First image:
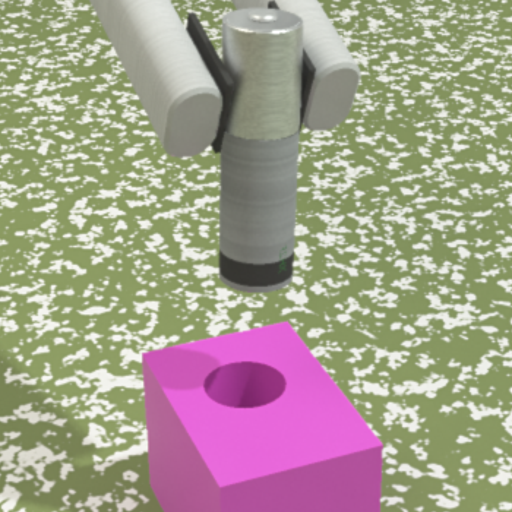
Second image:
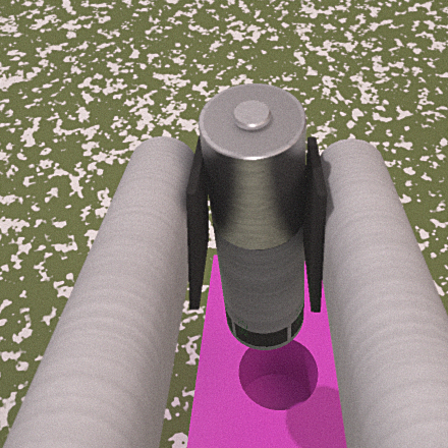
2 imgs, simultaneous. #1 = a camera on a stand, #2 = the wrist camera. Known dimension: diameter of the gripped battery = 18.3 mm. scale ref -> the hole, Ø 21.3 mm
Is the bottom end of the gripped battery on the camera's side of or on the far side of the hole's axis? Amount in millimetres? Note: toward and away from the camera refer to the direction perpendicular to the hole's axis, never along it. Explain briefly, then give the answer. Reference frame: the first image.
The first image: leading end at [255, 276], hole at [245, 384]
The second image: leading end at [265, 315], hole at [278, 371]
Let g be the gap along the axis, d the offset away from the first image's camera, and s the offset to the right in the first image
s ≈ 3.2 mm
In the first image it looks 26.5 mm out along the axis: 0.82 g + 0.57 d = 26.5
In the second image it looks 12.5 mm out along the axis: 0.46 g - 0.84 d + 0.3 s = 12.5
Solving: g = 30.3 mm, d = 2.9 mm
=> far side, 2.9 mm

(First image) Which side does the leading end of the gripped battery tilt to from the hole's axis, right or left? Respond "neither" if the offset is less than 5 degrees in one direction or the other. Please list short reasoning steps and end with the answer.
Leading end at [255, 276]
50 mm back along its center line: [261, 82]
If it were straight, that would be at [253, 86]
The difference has a component of 8.2 px right
At about 4.39 px/mm, that's 8.2 / 4.39 = 1.9 mm
Its tail end leans asin(1.9 / 50) = 2° that way, so its leading end points left
=> neither

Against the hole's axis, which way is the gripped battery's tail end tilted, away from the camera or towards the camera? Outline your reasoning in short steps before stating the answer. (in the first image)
If it were straight, the gripped battery would be seen about 60° from end-on
It's seen about 63° from end-on
Its tail end leans 63 - 60 = 3° away from the camera, so its leading end points towards the camera
=> away

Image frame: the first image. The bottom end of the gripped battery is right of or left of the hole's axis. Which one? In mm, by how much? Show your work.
Leading end at [255, 276], hole at [245, 384]
Gap along the axis ≈ 30.3 mm
Pushed straight in, it lands at [257, 378]
Its miss has a component of 12.5 px right
Scale that way ≈ 3.89 px/mm
Offset = 12.5 / 3.89 = 3.2 mm
=> right, 3.2 mm

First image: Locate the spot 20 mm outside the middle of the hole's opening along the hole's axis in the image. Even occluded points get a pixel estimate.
[243, 318]

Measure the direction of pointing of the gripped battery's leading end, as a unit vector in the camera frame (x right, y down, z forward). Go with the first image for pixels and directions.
[-0.05, 0.87, 0.48]

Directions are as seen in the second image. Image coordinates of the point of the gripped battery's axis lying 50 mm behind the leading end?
[255, 176]

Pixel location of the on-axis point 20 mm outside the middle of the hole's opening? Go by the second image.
[280, 333]

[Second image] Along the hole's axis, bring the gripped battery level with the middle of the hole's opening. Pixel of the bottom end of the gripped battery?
[263, 376]
